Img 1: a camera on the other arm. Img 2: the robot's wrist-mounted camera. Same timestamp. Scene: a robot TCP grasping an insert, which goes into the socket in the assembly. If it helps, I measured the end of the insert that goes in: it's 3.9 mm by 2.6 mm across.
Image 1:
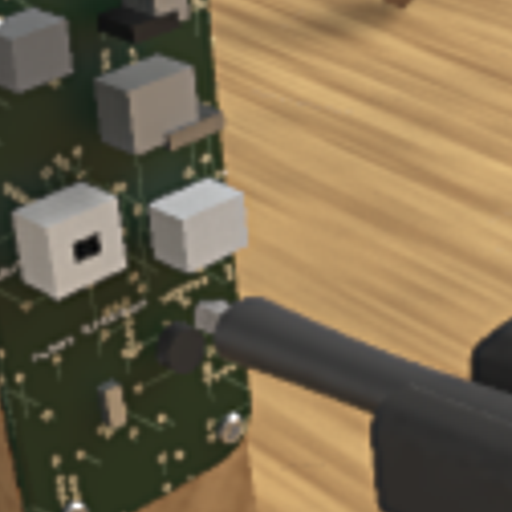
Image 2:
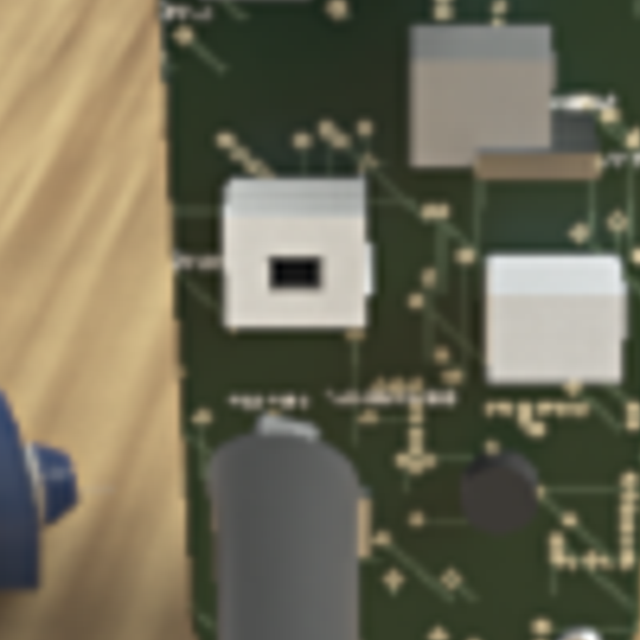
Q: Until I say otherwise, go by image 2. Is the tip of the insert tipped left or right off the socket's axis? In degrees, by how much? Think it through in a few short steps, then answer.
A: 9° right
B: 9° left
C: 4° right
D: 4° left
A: Tip at (282, 435)
20 mm back along its center line: (287, 593)
If it were straight, that would be at (266, 593)
The difference has a component of 20.7 px right
At about 16.07 px/mm, that's 20.7 / 16.07 = 1.3 mm
Its rear end leans asin(1.3 / 20) = 4° that way, so its tip points left
So: D
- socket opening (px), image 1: (87, 248)
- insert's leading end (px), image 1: (207, 313)
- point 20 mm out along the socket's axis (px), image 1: (188, 296)
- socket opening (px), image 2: (294, 273)
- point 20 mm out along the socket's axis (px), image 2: (281, 399)
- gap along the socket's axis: 23.0 mm
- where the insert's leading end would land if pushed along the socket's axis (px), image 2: (297, 287)
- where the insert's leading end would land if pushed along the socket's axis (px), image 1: (89, 256)

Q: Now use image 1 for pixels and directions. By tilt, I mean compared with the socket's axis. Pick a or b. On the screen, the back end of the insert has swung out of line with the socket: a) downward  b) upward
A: b
